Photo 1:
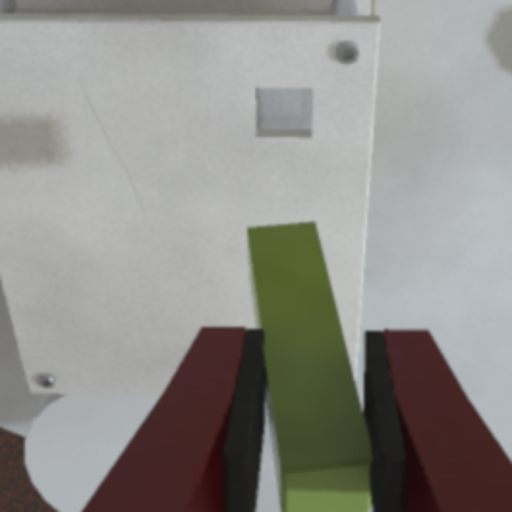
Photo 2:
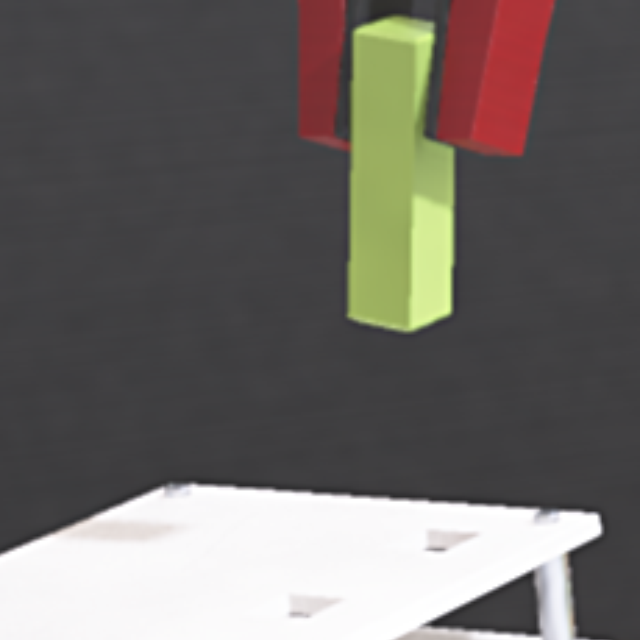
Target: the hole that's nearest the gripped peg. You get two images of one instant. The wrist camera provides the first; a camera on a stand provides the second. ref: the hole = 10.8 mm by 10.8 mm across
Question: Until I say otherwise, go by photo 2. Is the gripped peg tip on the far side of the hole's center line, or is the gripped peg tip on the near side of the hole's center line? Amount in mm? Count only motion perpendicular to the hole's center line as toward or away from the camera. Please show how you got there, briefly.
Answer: Photo 2: tip at (399, 317), hole at (434, 540)
Photo 1: tip at (281, 248), hole at (283, 113)
Let g be the gap along the axis, d the offset away from photo 2's camera, and s the offset to the right in photo 2
s ≈ -1.7 mm
In photo 2 it looks 32.4 mm out along the axis: 0.97 g + 0.26 d = 32.4
In photo 1 it looks 20.9 mm out along the axis: 0.52 g - 0.67 d - 0.53 s = 20.9
Solving: g = 34.3 mm, d = -3.2 mm
Answer: 3.2 mm to the near side

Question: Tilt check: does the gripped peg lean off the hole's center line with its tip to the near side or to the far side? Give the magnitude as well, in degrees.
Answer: 6° to the far side

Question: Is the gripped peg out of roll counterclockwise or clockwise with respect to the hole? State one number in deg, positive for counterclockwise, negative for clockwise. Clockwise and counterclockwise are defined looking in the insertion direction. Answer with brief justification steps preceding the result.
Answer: Across its tip, its midline runs from (372, 312) to (427, 323)
Matched to the hole, that would run from (373, 311) to (426, 324)
So it's rolled about 1° counterclockwise
Answer: 1

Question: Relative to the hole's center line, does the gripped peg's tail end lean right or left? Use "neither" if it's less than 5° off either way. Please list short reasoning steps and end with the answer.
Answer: Tip at (399, 317)
30 mm back along its center line: (403, 116)
If it were straight, that would be at (378, 112)
The difference has a component of 25.0 px right
At about 7.08 px/mm, that's 25.0 / 7.08 = 3.5 mm
Its tail end leans asin(3.5 / 30) = 7° that way, so its tip points left
Answer: Right
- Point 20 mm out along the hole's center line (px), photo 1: (280, 174)
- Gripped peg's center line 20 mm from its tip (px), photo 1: (299, 344)
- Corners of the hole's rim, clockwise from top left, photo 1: (254, 87), (313, 87), (312, 137), (255, 137)
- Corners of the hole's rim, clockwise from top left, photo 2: (383, 547), (425, 528), (485, 532), (444, 552)
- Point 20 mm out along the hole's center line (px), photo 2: (421, 408)
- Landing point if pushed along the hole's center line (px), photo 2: (423, 547)
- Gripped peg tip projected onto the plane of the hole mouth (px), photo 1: (287, 130)
